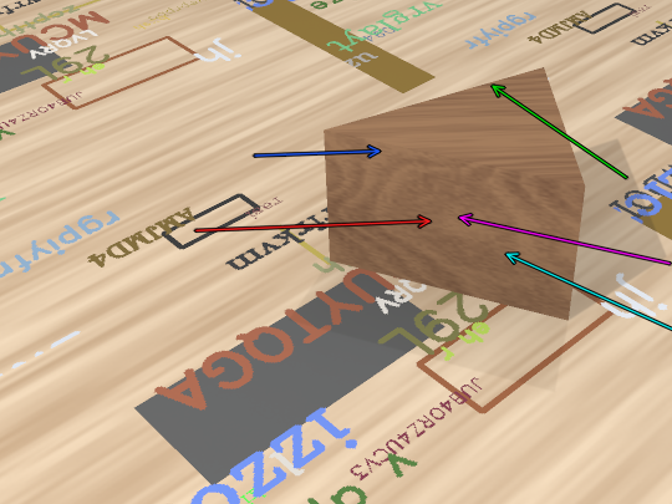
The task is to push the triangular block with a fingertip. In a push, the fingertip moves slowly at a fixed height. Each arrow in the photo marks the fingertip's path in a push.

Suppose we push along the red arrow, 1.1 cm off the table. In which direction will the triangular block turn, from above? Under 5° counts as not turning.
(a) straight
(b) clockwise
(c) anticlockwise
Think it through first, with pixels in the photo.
The push goes from (195, 230) to (429, 221).
In the photo, it goes mostly right.
The center of mass is at (480, 192). Projected to the push's height, it's at (478, 220).
The push's line passes through the center of mass.
Pushing right, through the center of mass, slides it with almost no turn.
Answer: a
